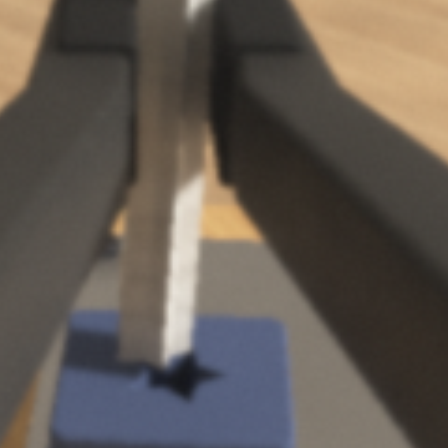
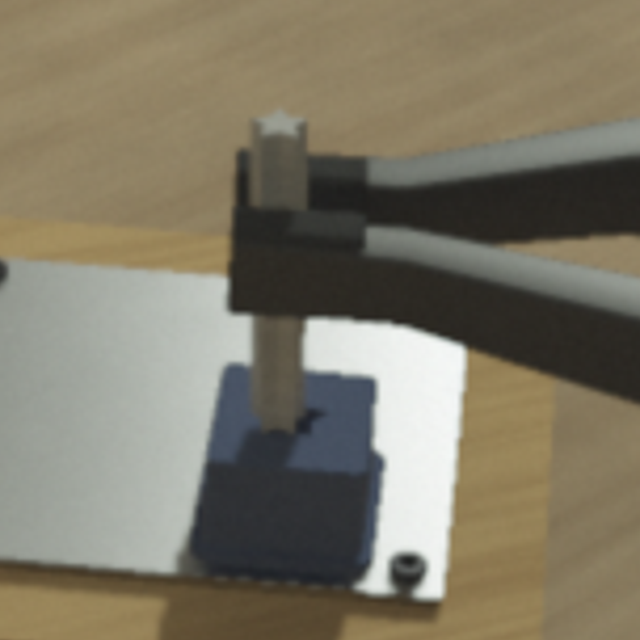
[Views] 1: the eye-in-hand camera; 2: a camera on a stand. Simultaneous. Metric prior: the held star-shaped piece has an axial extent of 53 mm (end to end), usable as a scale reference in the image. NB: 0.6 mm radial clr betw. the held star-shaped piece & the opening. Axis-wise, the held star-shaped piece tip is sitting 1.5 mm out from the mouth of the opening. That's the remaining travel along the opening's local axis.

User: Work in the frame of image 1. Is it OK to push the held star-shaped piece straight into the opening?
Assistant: No. Turn the held star-shaped piece 4° clockwise, as seen from its top. Move the held star-shaped piece 3 mm to the right and 2 mm toward the viewer. Then slide it straight in.
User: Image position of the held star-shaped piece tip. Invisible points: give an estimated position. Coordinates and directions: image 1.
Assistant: (150, 349)
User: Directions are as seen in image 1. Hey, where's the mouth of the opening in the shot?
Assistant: (175, 372)
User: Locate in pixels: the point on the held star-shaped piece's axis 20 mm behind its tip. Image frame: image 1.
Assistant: (160, 187)
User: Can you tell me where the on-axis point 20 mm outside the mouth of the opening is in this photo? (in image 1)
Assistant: (183, 213)
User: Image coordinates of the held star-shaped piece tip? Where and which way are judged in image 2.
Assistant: (278, 419)
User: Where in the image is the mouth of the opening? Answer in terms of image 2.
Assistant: (293, 416)
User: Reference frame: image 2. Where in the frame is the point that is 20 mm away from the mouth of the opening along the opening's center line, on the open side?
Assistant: (298, 311)
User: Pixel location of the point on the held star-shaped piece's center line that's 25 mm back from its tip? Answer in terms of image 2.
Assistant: (278, 284)
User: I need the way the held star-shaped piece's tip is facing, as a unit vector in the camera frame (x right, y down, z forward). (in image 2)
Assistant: [-0.02, 0.88, 0.47]
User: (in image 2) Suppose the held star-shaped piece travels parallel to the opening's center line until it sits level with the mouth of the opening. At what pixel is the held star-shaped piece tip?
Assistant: (277, 426)
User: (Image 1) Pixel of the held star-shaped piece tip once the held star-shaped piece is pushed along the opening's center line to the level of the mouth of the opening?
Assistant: (149, 360)
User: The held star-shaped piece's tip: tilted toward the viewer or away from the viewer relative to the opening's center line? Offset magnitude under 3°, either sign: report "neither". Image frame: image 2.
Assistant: neither
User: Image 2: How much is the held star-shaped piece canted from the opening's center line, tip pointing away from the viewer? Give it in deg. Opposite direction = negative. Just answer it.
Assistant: -1
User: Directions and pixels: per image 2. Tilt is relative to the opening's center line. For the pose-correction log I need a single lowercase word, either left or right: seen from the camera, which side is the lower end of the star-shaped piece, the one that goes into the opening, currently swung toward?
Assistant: right
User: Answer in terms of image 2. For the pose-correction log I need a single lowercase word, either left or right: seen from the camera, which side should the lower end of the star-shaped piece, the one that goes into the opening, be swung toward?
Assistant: left
